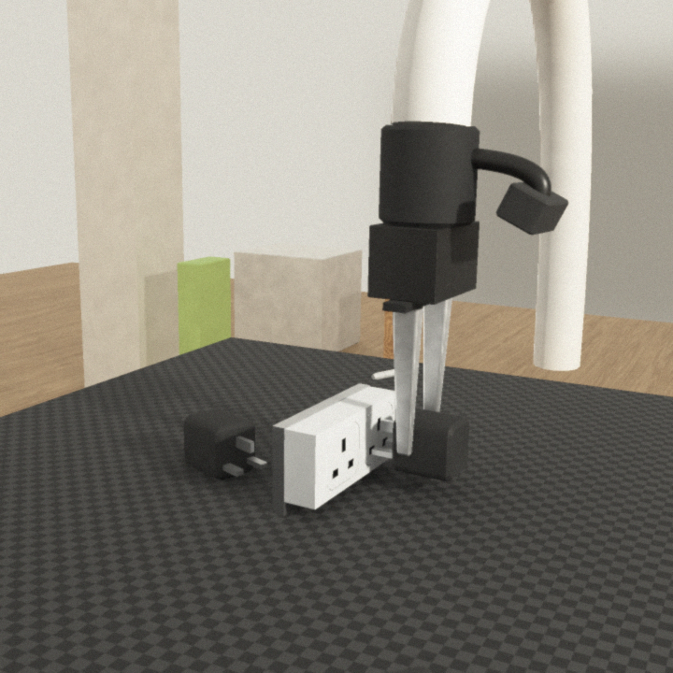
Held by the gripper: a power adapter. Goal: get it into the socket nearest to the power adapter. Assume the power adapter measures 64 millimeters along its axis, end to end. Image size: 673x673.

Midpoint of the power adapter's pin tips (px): [380, 434]
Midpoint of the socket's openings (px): [378, 433]
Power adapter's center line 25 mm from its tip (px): [411, 440]
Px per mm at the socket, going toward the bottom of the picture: 1.3
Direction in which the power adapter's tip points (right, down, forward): [-0.87, -0.12, 0.48]
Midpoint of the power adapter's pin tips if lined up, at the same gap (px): [380, 434]
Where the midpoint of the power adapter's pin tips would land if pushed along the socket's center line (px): [378, 433]
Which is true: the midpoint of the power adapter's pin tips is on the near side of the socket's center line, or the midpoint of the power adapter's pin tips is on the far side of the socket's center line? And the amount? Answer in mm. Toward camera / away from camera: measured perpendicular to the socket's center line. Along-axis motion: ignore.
0 mm
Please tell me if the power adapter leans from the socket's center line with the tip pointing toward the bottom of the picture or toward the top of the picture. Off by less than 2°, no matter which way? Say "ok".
ok
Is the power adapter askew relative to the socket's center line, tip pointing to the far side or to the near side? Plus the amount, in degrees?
0.3° to the far side
